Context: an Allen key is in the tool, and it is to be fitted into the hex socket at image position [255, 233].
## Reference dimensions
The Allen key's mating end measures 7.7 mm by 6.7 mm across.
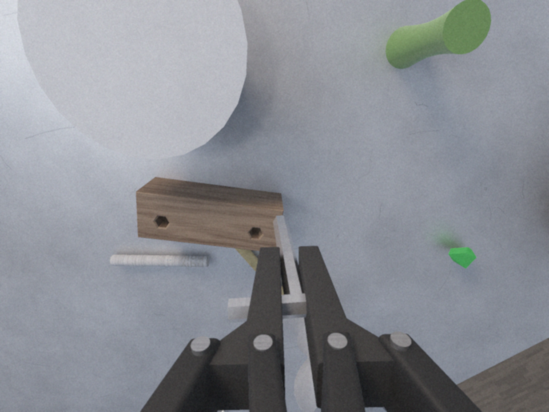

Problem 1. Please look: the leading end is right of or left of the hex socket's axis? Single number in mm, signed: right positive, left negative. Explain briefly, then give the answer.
Leading end at (280, 220), hex socket at (255, 233)
Gap along the axis ≈ 11.9 mm
Pushed straight in, it lands at (279, 212)
Its miss has a component of 23.4 px right
Scale that way ≈ 1.7 px/mm
Offset = 23.4 / 1.7 = 13.8 mm
=> 13.8
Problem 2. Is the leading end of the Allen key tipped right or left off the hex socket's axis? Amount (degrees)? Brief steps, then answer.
Leading end at (280, 220)
50 mm back along its center line: (291, 279)
If it were straight, that would be at (285, 277)
The difference has a component of 6.0 px right
At about 2.66 px/mm, that's 6.0 / 2.66 = 2.3 mm
Its tail end leans asin(2.3 / 50) = 3° that way, so its leading end points left
=> left, 3 degrees
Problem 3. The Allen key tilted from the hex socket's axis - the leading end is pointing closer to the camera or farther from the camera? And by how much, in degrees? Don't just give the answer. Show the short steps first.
If it were straight, the Allen key would be seen about 25° from end-on
It's seen about 27° from end-on
Its tail end leans 27 - 25 = 2° farther from the camera, so its leading end points closer to the camera
=> closer, 2 degrees
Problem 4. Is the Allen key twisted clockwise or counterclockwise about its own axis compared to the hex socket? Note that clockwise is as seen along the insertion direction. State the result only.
counterclockwise
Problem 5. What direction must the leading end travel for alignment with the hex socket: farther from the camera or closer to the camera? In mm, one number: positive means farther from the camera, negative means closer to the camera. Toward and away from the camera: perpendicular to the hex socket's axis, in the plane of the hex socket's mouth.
14.0
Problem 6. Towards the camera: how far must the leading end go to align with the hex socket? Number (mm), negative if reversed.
-14.0
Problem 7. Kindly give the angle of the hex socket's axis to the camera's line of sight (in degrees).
28 degrees
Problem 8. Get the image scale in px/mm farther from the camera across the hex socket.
1.5
